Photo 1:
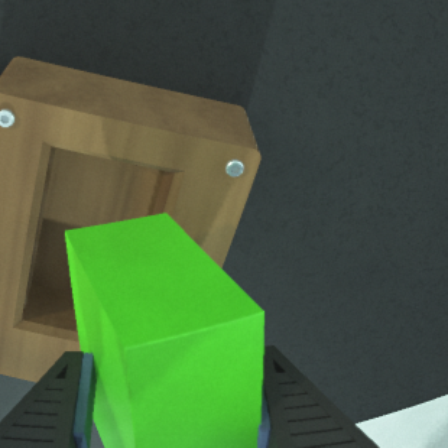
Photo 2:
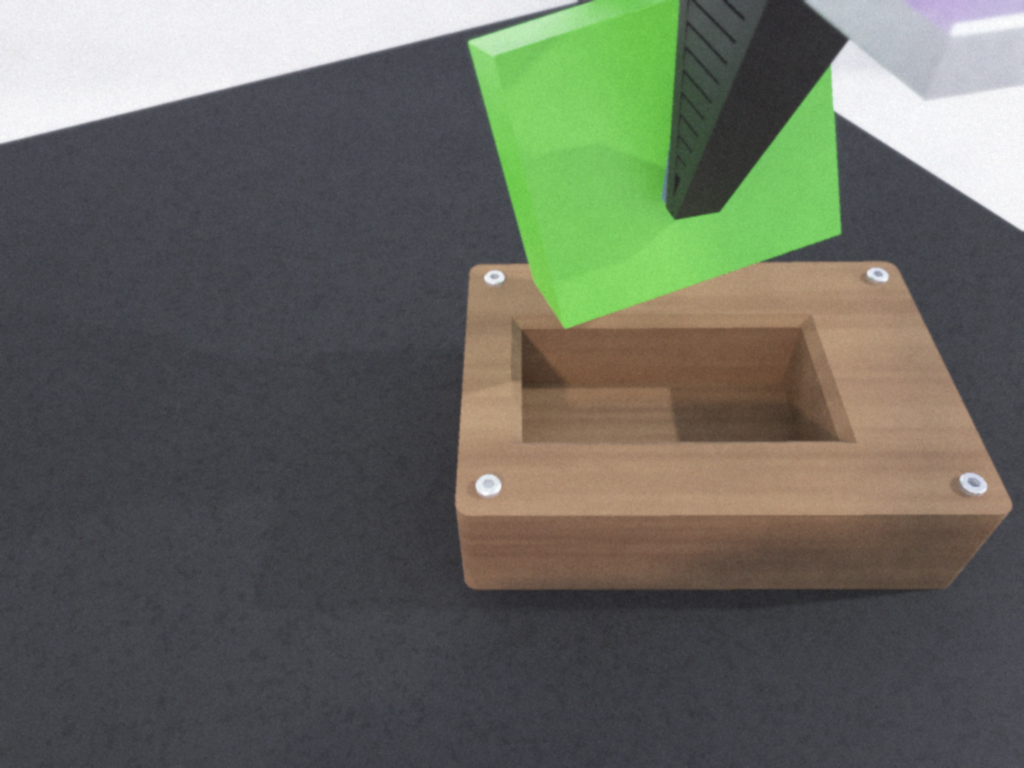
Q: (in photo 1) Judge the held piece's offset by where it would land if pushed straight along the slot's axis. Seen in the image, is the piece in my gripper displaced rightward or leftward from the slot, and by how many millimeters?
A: Rightward, 9.9 mm

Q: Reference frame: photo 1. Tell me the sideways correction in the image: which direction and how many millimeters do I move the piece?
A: Left, 9.9 mm

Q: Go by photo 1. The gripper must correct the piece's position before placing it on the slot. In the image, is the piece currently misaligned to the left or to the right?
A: To the right

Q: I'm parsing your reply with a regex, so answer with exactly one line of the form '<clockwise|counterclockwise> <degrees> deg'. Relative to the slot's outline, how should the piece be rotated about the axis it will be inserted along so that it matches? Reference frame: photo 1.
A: clockwise 15 deg

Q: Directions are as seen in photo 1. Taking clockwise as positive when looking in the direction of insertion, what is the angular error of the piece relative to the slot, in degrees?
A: -15°

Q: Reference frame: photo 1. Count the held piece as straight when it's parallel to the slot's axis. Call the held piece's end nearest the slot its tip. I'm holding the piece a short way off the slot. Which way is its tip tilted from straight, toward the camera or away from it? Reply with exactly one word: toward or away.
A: away

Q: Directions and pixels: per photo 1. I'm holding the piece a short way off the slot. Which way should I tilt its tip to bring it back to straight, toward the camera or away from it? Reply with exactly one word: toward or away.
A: toward

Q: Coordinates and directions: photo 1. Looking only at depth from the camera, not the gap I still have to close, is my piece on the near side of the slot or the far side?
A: It's on the far side.

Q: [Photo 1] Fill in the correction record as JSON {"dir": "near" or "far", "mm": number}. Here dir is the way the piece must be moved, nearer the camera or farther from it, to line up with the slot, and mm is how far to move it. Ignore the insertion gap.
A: {"dir": "near", "mm": 1.1}

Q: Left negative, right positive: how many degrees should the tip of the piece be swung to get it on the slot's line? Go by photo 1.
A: 18°

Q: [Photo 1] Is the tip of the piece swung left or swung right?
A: It's swung left.

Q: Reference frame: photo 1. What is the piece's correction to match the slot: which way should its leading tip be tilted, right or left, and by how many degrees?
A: Right, 18 degrees
